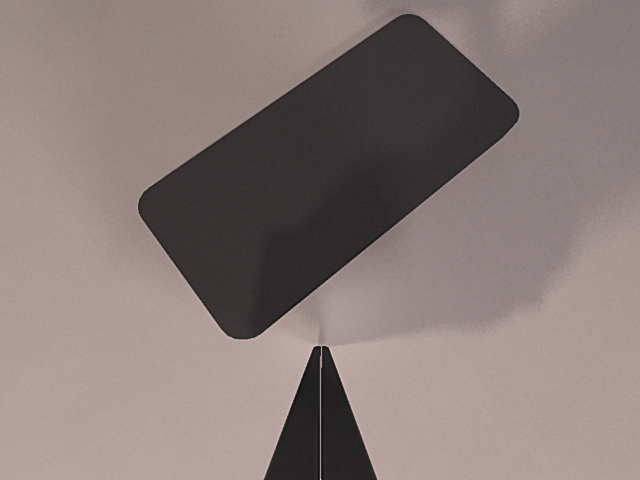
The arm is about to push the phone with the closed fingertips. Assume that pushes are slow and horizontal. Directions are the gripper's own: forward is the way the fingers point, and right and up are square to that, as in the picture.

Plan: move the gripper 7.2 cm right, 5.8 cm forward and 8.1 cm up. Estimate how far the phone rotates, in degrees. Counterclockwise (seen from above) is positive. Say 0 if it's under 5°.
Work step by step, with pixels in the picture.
The push goes from (321, 350) to (482, 119).
In the picture, it goes mostly up.
The center of mass is at (335, 161).
The push's line passes right of the center of mass.
Pushing up, right of the center of mass, turns it counterclockwise.
Answer: 7
